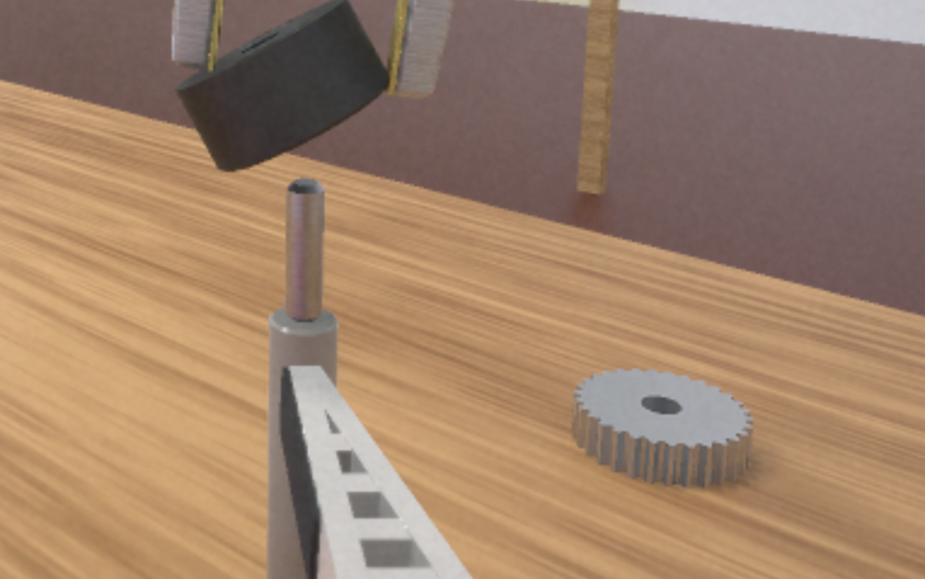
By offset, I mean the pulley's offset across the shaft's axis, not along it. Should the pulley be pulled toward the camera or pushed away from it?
pulled

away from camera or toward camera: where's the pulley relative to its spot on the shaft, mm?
away from camera, 3 mm

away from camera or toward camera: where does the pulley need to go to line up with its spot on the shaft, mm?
toward camera, 3 mm

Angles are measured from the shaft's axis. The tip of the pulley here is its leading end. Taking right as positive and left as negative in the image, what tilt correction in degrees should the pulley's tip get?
-29°

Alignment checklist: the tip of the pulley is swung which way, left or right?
right

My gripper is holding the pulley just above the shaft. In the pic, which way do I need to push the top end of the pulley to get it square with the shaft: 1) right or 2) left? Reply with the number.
1

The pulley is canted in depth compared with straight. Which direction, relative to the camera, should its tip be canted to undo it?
Away from the camera

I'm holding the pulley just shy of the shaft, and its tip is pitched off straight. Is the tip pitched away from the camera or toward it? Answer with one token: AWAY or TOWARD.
TOWARD

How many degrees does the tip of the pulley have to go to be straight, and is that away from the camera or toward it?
5°, away from the camera
